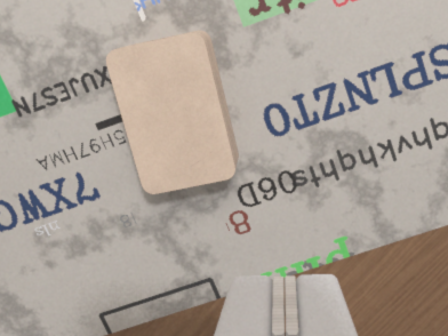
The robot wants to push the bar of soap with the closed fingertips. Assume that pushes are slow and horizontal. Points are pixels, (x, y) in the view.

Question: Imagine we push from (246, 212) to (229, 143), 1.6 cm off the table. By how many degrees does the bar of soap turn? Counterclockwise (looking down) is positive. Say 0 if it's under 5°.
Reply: 13
